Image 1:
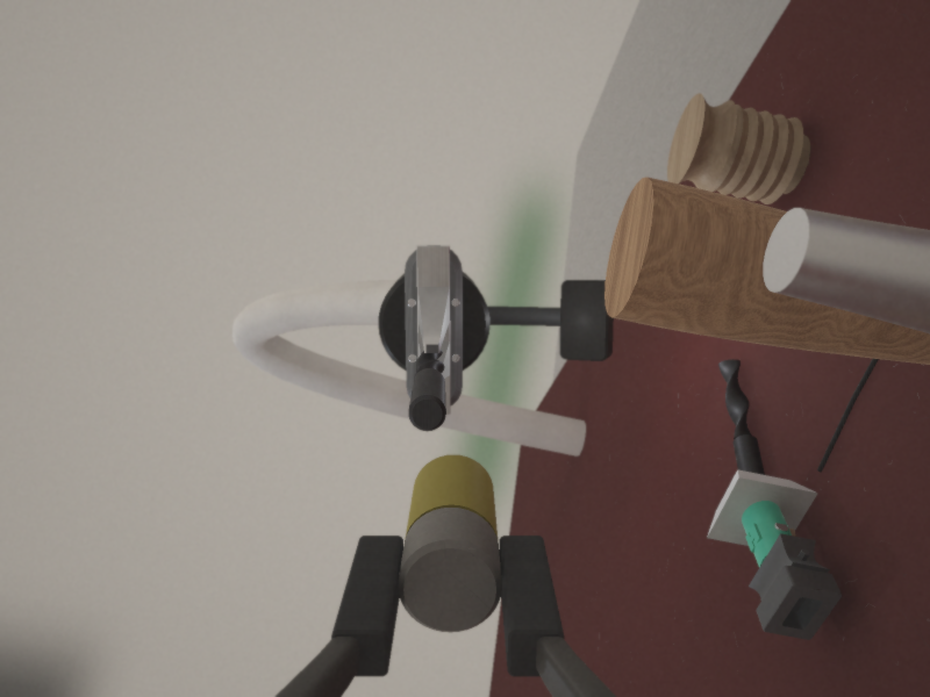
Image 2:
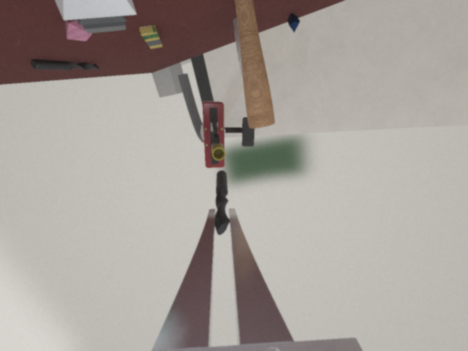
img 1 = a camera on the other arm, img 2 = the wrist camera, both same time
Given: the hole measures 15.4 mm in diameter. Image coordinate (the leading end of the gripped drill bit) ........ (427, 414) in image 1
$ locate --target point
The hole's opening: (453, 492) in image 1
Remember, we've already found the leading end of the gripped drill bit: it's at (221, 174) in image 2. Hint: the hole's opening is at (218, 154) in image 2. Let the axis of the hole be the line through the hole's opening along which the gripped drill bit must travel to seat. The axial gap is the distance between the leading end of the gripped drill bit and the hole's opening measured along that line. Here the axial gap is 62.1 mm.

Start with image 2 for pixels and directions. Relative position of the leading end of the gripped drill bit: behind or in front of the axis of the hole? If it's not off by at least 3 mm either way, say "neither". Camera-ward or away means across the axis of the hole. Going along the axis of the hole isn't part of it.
behind
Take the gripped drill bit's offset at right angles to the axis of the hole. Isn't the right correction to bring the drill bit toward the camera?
Yes
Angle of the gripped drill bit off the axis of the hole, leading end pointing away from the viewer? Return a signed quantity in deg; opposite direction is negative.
-1
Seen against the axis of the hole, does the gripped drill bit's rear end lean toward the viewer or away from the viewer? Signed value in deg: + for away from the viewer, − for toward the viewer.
1
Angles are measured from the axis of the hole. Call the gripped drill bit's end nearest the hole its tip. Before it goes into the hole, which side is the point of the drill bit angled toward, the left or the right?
It's angled toward the right.
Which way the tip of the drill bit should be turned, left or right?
It should be turned to the left.
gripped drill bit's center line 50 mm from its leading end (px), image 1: (429, 382)
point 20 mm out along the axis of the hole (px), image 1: (454, 461)
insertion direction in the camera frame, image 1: [0.00, 0.24, -0.97]
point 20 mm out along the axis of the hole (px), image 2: (219, 157)
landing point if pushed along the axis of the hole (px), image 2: (218, 160)
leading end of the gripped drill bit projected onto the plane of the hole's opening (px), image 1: (414, 494)
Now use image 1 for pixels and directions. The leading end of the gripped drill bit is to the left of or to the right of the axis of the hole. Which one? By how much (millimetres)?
left, 9.7 mm
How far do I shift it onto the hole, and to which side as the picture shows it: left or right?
9.7 mm to the right
